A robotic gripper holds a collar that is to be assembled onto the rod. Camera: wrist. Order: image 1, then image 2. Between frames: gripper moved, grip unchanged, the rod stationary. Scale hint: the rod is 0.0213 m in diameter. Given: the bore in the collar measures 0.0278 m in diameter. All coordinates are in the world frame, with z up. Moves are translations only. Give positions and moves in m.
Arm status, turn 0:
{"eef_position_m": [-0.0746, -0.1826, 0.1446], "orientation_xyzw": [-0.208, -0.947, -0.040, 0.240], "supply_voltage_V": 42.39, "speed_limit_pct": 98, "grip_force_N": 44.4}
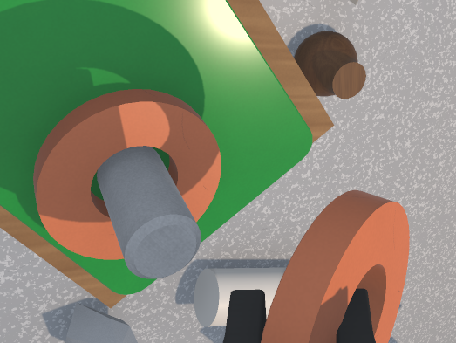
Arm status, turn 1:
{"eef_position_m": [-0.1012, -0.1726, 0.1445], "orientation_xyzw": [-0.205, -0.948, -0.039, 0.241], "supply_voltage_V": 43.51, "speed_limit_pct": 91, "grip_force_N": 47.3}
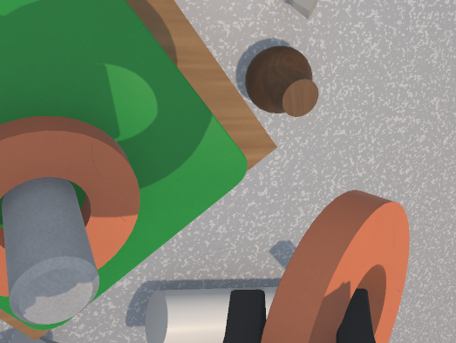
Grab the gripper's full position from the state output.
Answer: [-0.1012, -0.1726, 0.1445]
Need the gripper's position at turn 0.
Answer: [-0.0746, -0.1826, 0.1446]
